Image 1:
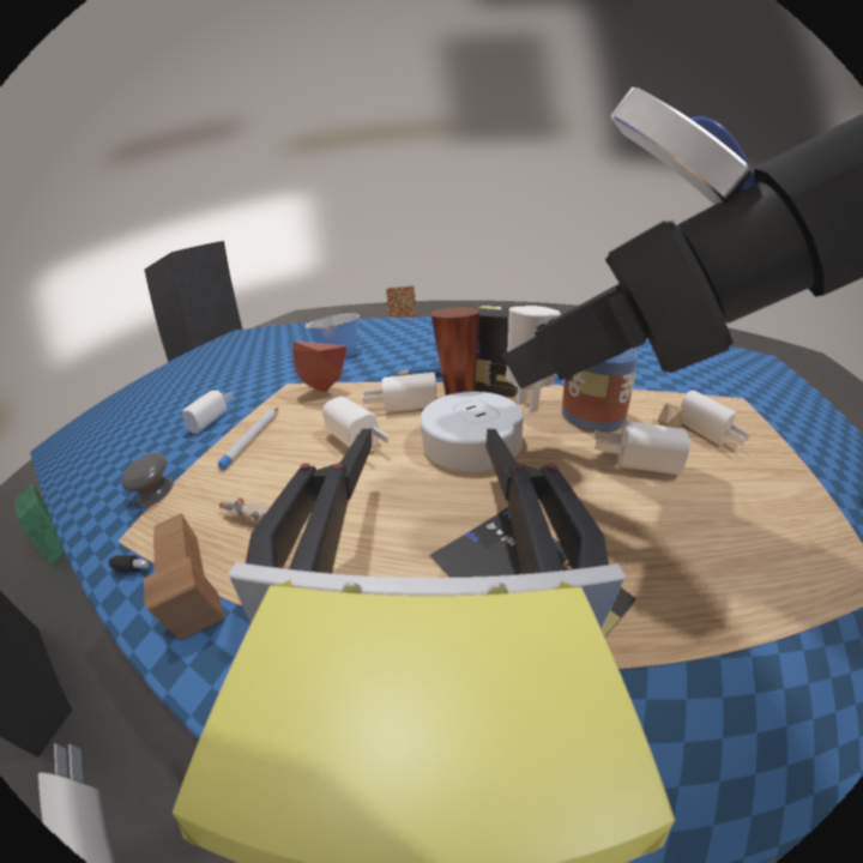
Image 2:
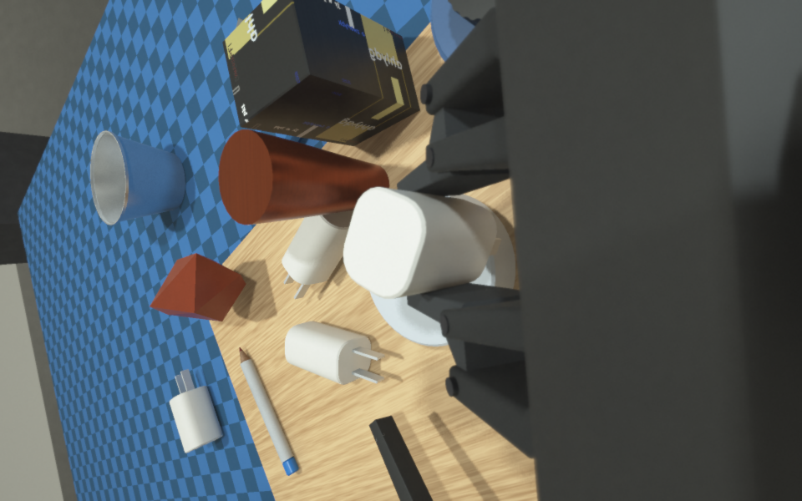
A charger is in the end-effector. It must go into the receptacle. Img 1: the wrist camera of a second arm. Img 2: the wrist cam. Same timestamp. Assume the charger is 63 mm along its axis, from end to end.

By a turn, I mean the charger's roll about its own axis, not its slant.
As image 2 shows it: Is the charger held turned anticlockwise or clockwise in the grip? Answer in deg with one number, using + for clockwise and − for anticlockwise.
26
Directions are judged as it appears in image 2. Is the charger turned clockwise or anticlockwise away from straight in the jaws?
clockwise
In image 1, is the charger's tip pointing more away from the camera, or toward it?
away
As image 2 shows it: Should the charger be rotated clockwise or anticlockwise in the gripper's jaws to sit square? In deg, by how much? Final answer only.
anticlockwise, 26°
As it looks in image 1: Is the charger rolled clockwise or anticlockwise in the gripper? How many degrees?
clockwise, 26°
